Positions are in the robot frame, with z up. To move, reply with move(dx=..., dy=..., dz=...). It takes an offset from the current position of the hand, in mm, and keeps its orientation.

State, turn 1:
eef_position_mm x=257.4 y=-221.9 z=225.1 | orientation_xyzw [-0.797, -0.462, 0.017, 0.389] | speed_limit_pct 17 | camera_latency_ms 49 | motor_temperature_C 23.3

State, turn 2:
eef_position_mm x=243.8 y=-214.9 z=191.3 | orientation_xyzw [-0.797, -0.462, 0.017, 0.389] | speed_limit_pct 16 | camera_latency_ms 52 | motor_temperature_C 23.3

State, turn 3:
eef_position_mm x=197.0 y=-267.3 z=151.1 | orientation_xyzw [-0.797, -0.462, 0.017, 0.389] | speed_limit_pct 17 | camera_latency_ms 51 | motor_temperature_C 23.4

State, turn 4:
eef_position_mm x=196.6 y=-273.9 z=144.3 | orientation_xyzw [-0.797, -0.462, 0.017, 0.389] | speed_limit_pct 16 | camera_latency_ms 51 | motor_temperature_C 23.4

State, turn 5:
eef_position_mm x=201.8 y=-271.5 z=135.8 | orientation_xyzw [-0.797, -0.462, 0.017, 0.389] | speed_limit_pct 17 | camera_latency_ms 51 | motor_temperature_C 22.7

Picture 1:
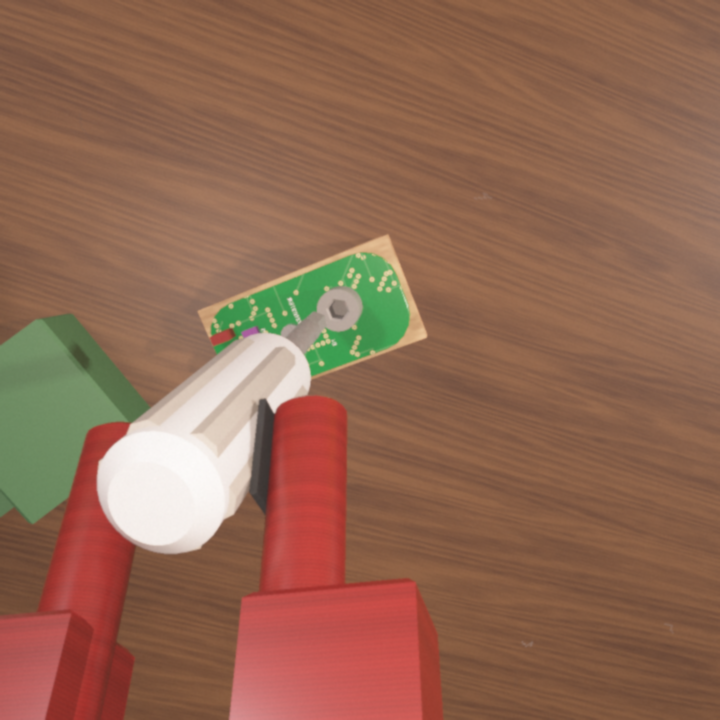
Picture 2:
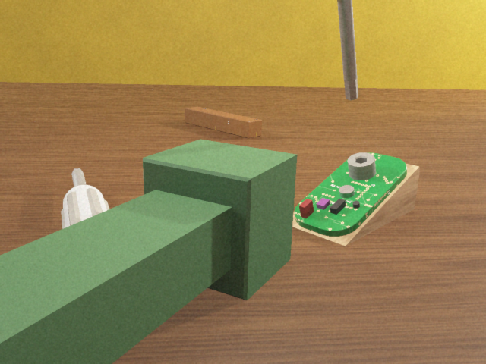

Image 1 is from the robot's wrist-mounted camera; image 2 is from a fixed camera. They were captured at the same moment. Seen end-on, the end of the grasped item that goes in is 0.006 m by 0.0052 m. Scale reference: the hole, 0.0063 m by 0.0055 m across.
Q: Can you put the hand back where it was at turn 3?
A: move(dx=-4.8, dy=4.2, dz=15.3)
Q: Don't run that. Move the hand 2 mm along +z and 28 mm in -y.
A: move(dx=0.0, dy=-28.0, dz=2.0)
